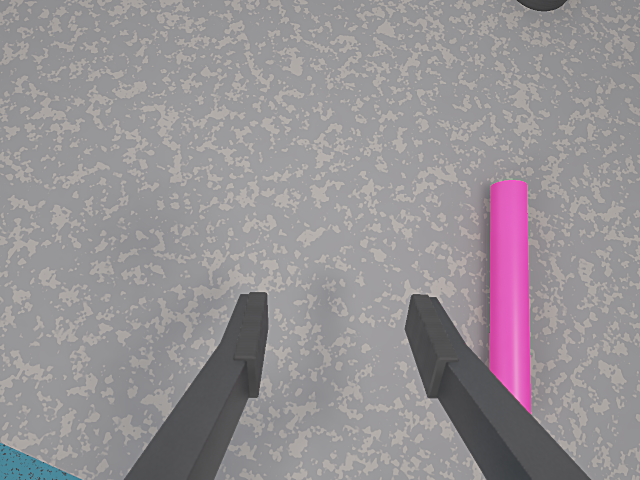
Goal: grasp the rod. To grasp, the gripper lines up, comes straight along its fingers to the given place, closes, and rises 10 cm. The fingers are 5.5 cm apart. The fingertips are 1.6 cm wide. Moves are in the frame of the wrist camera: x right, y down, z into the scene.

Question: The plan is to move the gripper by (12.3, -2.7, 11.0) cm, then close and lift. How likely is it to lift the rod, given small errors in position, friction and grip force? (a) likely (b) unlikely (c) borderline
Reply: a
